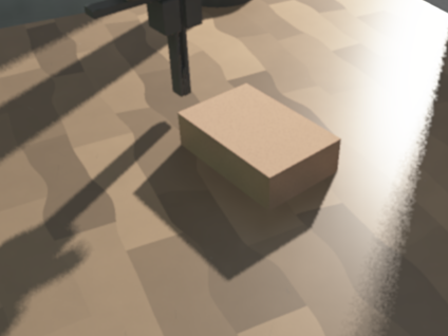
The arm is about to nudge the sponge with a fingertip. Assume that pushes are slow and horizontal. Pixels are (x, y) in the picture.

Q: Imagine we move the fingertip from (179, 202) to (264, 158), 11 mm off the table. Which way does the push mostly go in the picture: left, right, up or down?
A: right

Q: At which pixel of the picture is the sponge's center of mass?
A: (256, 141)

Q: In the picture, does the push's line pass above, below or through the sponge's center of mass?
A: Below it

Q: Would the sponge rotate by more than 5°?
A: Yes.
